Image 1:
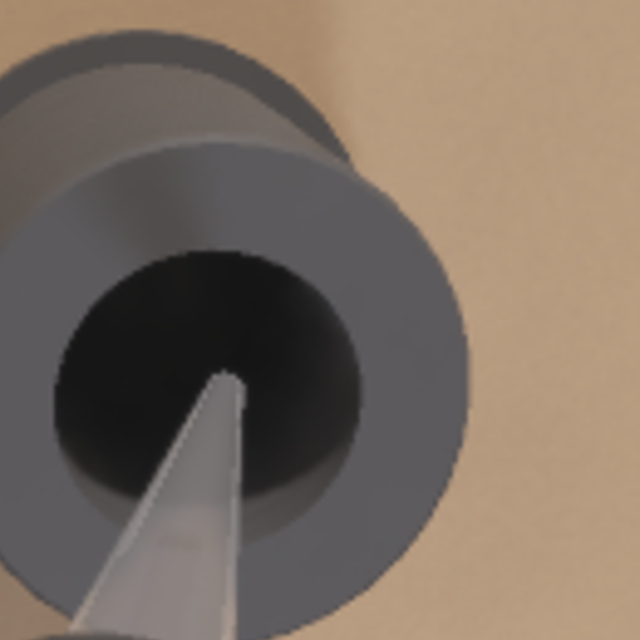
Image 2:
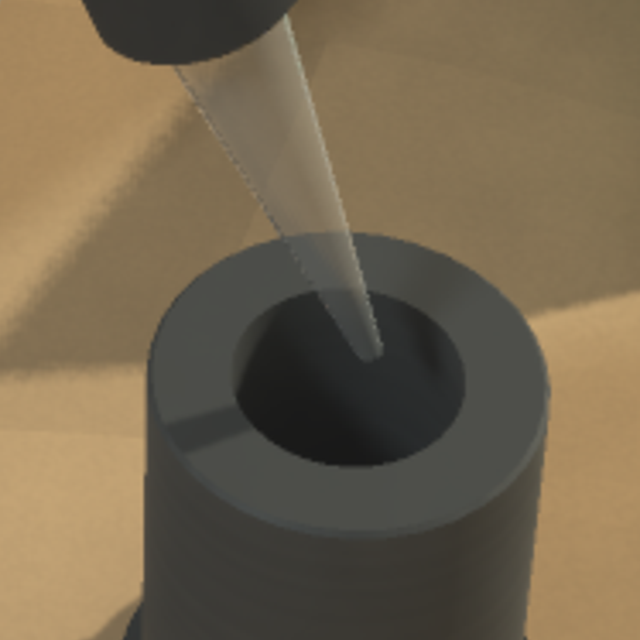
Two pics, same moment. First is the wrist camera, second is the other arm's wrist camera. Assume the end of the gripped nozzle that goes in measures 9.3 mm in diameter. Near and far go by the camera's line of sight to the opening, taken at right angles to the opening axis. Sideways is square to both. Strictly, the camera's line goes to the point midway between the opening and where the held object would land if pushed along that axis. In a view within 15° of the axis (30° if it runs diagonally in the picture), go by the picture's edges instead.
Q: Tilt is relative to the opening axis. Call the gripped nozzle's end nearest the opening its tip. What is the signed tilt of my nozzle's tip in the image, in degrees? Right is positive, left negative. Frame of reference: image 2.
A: 20°
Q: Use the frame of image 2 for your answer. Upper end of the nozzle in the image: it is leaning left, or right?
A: left
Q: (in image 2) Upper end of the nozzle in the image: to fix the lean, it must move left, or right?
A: right
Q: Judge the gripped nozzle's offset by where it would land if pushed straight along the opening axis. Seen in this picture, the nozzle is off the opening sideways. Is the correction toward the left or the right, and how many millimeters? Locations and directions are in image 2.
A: Toward the left, 1.4 mm
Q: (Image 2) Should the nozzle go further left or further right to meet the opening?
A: left
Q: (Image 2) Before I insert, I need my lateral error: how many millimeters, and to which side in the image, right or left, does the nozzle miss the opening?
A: 1.4 mm, right
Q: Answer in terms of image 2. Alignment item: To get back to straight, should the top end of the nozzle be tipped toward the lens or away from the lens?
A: The top end should be tipped 2° toward the lens.
